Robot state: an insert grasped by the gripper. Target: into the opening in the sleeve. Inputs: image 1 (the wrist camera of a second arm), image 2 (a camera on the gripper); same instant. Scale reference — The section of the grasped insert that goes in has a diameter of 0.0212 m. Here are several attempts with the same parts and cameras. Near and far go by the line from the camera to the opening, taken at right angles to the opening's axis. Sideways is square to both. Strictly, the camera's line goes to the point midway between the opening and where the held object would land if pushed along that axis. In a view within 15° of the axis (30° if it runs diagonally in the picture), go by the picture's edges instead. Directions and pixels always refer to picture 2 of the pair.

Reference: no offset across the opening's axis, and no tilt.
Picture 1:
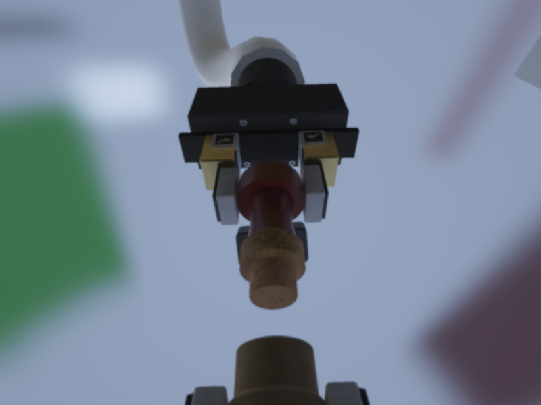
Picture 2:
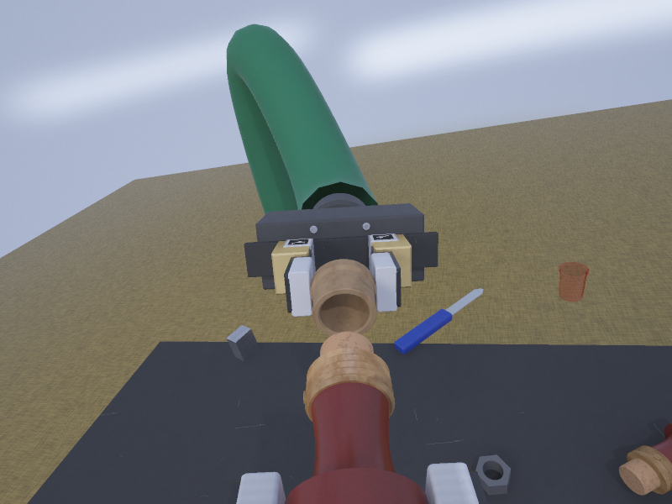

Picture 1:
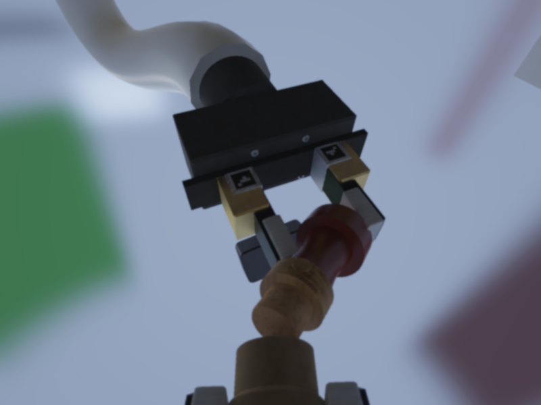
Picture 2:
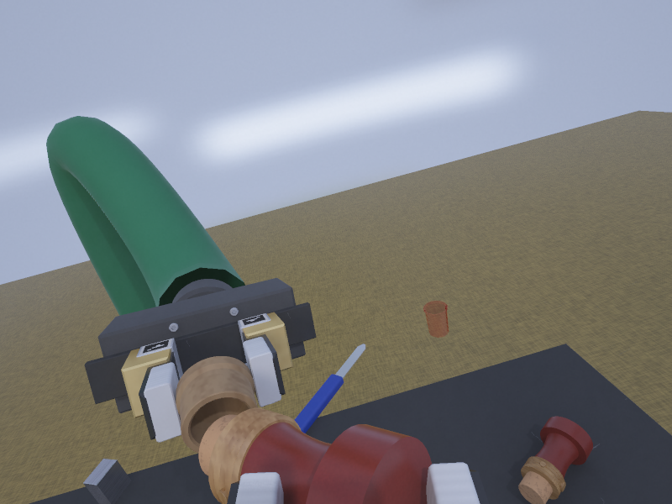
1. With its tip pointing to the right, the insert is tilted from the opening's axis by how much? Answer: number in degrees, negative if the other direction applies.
-30
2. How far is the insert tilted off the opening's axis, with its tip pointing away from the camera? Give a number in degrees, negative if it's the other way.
17
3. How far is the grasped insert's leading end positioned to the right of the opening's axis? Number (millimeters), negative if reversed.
0
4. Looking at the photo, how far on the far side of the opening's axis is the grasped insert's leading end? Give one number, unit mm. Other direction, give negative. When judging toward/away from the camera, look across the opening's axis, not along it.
2

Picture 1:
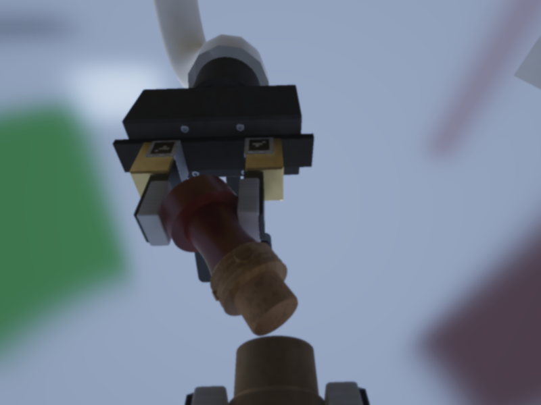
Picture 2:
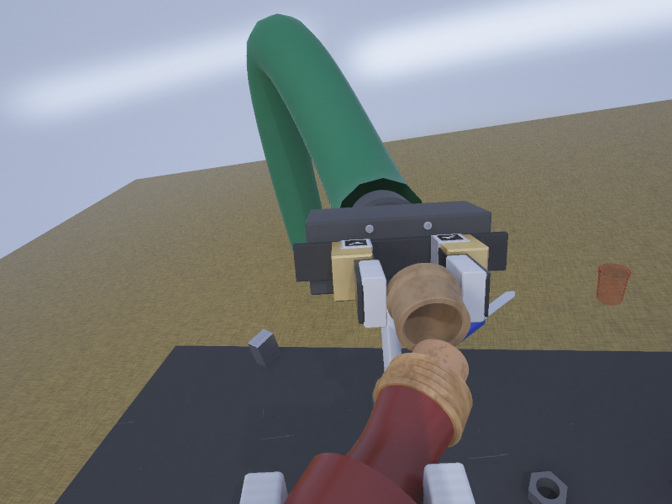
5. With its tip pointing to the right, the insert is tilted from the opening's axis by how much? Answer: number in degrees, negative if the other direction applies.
31
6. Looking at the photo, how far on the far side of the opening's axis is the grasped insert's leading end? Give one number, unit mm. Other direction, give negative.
8

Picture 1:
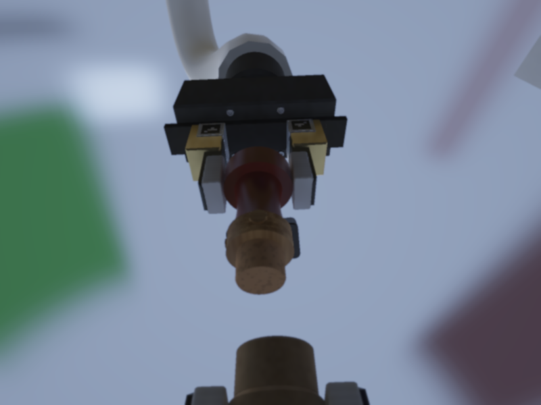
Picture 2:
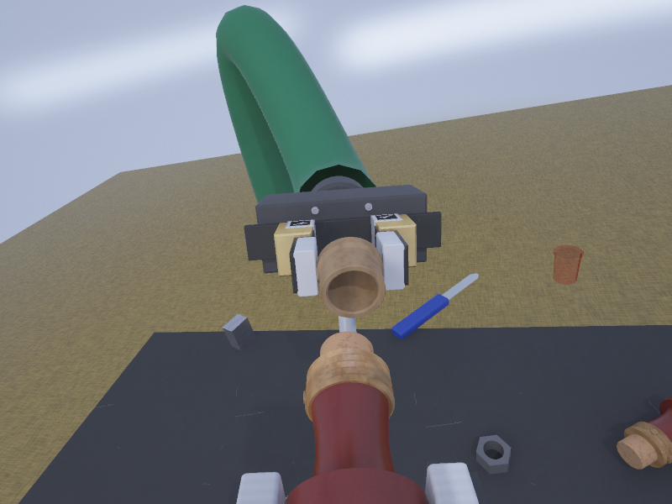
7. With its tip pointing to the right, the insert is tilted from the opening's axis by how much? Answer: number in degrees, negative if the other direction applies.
2
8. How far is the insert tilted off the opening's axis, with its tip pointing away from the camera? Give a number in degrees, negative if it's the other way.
1
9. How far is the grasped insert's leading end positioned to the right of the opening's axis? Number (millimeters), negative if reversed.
-5
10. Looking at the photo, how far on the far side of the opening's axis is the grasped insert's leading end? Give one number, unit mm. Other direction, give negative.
9

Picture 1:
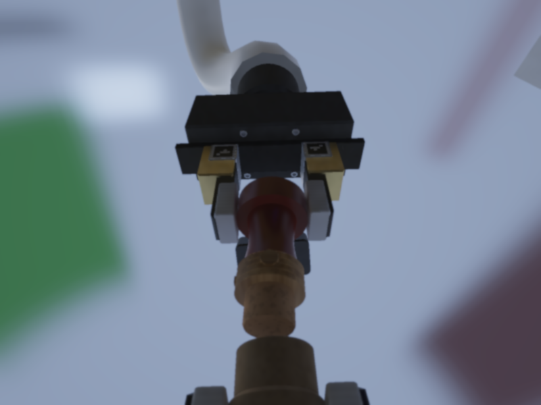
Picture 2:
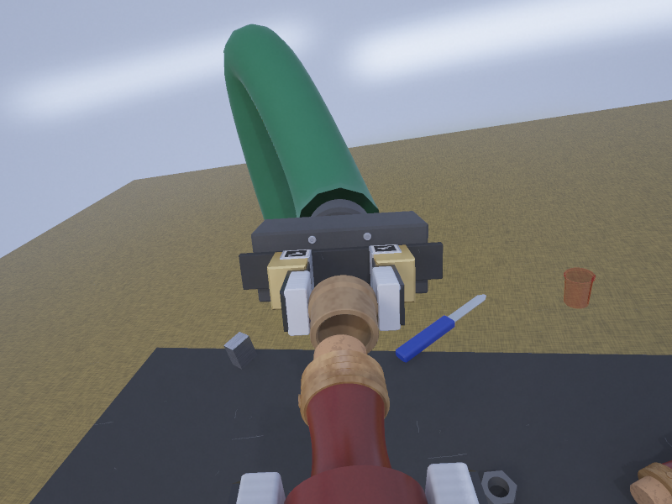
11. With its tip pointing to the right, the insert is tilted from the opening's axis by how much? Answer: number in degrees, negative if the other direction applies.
-2
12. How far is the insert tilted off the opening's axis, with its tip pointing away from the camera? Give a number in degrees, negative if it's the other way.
2
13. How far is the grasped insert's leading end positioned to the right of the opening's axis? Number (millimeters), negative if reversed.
-2
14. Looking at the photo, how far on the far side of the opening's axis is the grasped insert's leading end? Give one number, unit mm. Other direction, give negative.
1

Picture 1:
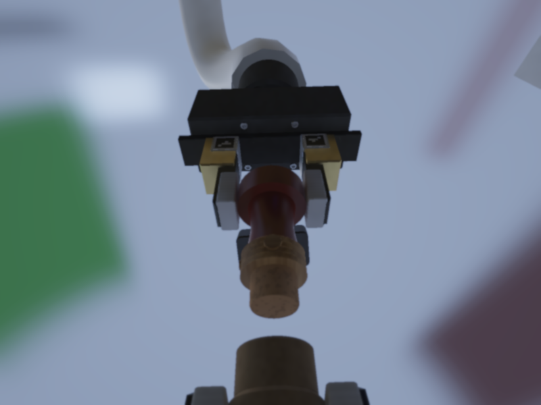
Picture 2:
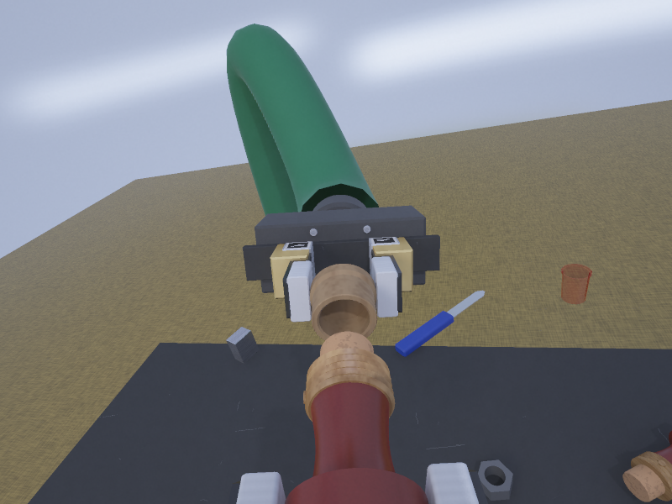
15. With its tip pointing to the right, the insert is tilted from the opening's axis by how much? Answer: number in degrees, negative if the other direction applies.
0
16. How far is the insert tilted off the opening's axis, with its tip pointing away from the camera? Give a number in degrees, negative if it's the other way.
0
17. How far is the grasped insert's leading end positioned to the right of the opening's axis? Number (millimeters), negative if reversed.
0
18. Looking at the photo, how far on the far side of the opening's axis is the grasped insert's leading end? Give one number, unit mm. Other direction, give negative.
0
